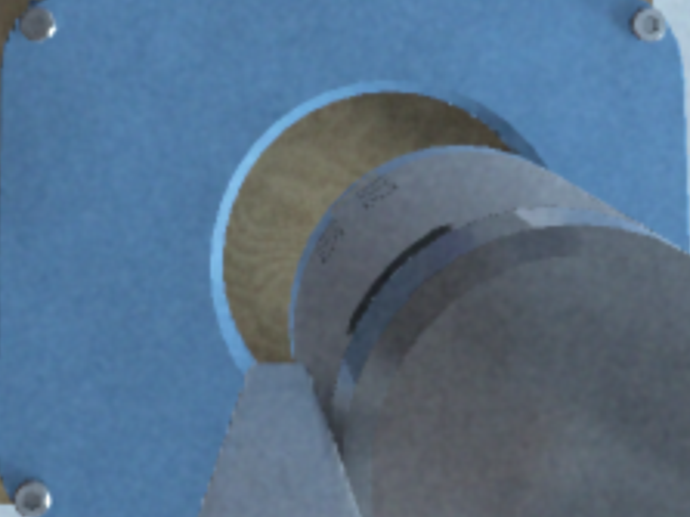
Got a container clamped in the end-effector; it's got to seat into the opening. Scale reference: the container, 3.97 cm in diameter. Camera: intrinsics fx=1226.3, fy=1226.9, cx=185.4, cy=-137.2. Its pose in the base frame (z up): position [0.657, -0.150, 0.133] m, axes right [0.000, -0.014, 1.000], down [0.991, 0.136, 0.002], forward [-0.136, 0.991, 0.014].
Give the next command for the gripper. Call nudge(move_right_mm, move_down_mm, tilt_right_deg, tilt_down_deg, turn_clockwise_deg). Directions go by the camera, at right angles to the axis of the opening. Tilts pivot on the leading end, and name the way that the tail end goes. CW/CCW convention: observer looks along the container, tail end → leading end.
nudge(-1.6, 1.4, -1, -2, 0)

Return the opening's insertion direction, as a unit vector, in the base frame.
[-0.04, 1.00, 0.00]

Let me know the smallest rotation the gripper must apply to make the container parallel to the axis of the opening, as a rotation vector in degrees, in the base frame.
[1, 0, -2]

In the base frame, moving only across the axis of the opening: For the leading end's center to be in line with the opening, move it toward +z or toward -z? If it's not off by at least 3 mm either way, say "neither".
neither

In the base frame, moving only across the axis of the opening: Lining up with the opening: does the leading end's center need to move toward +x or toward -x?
+x

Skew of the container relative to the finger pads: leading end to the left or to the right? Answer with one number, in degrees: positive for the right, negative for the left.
-1.7

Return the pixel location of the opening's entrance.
[394, 266]

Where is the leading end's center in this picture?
[456, 314]

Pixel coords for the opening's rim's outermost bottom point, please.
[397, 445]

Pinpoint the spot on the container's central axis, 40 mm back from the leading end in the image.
[575, 461]

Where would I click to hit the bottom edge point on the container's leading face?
[458, 472]

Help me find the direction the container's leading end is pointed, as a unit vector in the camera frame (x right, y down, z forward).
[-0.03, 0.06, 1.00]

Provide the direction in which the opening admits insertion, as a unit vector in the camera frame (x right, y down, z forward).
[-0.01, 0.10, 0.99]

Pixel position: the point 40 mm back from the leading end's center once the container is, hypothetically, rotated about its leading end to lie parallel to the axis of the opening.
[568, 441]

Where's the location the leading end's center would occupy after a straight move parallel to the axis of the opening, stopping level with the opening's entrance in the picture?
[405, 256]
